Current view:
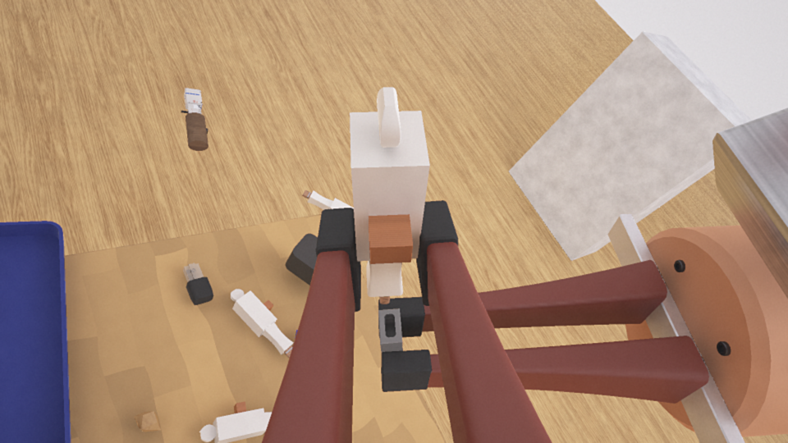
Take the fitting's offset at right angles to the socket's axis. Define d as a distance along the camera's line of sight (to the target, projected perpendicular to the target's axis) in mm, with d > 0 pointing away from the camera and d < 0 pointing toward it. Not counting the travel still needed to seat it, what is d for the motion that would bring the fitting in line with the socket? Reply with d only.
2
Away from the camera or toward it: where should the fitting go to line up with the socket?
Away from it
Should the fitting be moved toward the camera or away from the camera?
away from the camera
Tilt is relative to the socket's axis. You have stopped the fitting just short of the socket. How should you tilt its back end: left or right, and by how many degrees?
Left, 3°
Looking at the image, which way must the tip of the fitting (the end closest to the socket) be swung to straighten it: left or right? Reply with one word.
right
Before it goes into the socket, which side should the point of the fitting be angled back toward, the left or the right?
It should be angled back toward the right.
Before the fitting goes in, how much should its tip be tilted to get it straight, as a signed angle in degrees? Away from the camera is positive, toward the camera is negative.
-2°
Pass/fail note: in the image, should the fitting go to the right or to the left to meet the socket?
To the right
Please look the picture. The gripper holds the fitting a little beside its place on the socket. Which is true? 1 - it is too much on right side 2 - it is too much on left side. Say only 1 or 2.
2
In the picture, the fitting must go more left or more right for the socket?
More right
